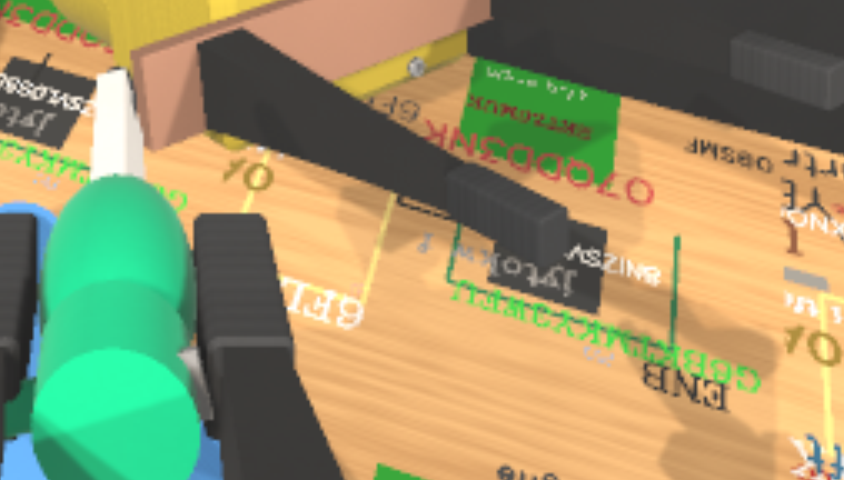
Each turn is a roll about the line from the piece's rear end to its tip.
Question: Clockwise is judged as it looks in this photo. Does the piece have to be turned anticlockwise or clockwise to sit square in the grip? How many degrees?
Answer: 15.2° clockwise

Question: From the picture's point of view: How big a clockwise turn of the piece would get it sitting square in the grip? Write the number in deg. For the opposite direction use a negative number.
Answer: 15.2

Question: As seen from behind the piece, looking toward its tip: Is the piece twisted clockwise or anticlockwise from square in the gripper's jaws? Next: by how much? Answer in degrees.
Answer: 15.2° anticlockwise

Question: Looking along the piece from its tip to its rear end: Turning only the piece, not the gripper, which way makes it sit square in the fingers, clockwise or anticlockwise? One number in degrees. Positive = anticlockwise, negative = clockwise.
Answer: 15.2
